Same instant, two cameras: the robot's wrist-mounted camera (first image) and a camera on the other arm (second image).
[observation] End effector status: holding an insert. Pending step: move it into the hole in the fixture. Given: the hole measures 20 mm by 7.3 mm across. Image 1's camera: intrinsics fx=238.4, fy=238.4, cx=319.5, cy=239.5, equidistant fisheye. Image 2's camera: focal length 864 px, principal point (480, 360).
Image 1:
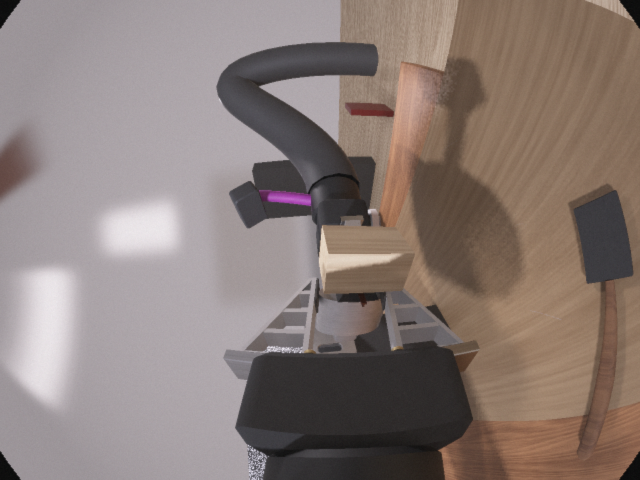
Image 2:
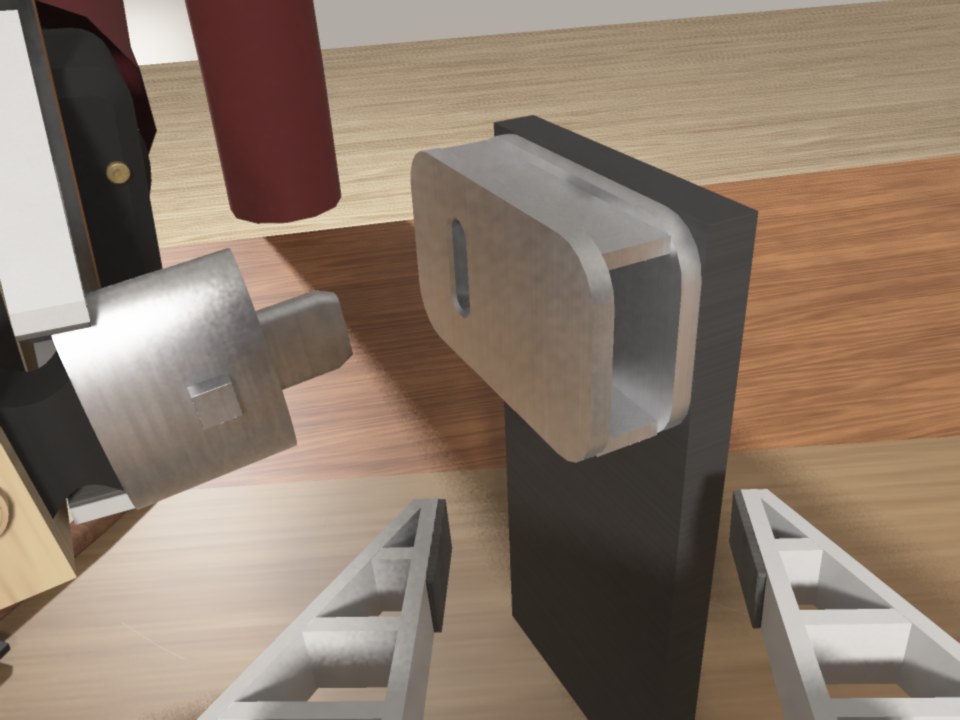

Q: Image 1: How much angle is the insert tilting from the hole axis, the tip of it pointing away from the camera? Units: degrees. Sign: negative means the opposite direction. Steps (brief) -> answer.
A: Tip at (344, 339)
50 mm back along its center line: (355, 292)
If it were straight, that would be at (347, 292)
The difference has a component of 0.5 px further from the camera
At about 1.1 px/mm, that's 0.5 / 1.1 = 0.5 mm
Its rear end leans asin(0.5 / 50) = 1° that way, so its tip points nearer to the camera
Answer: -1
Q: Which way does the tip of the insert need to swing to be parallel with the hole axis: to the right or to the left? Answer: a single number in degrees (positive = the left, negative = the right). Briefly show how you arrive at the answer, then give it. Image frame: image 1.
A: Tip at (344, 339)
50 mm back along its center line: (355, 292)
If it were straight, that would be at (347, 292)
The difference has a component of 8.6 px to the right
At about 1.61 px/mm, that's 8.6 / 1.61 = 5.3 mm
Its rear end leans asin(5.3 / 50) = 6° that way, so its tip points to the left
Answer: -6
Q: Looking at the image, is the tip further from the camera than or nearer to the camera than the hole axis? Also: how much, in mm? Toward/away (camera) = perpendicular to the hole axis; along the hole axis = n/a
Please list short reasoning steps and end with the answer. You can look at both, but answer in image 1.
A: Image 1: tip at (344, 339), hole at (329, 347)
Image 2: tip at (343, 324), hole at (458, 268)
Let g be the gap along the axis, d the offset away from image 1's camera, and s the offset to the right in image 1
s ≈ 11.5 mm
In image 1 it looks 6.2 mm out along the axis: 0.55 g + 0.83 d - 0.04 s = 6.2
In image 2 it looks 25.7 mm out along the axis: 0.93 g - 0.31 d + 0.22 s = 25.7
Solving: g = 22.6 mm, d = -7.0 mm
Answer: Nearer, 7.0 mm
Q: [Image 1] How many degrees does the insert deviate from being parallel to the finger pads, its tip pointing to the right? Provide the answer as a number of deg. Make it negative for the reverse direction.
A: -9
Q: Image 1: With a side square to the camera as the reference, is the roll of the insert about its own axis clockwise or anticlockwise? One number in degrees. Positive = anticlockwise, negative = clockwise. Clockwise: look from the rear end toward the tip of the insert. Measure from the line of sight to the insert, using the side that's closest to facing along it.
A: +21
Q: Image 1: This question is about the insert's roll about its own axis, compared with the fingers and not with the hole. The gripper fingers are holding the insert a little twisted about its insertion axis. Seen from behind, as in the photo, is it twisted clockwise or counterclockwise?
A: Counterclockwise
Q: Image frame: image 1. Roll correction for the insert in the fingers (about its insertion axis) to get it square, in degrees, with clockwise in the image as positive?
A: 9°
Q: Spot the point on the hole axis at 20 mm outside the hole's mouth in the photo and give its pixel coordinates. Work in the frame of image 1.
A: (329, 334)
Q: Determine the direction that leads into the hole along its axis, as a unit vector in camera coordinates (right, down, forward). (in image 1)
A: [0.04, 0.86, 0.51]
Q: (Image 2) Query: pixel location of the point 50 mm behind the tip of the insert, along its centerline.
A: (94, 415)
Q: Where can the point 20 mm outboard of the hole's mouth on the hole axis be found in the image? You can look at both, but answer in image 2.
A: (365, 291)
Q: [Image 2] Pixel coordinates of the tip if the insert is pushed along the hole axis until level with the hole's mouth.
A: (443, 297)
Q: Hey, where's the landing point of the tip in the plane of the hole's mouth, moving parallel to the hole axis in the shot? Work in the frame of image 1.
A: (343, 354)
